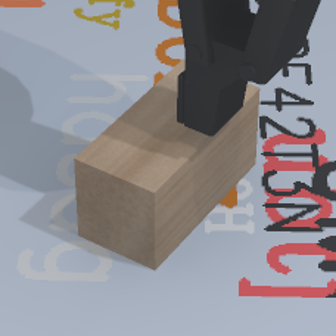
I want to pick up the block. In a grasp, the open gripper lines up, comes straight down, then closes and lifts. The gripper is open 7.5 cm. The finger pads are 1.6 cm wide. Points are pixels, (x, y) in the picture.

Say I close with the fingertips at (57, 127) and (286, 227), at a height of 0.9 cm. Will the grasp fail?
No.
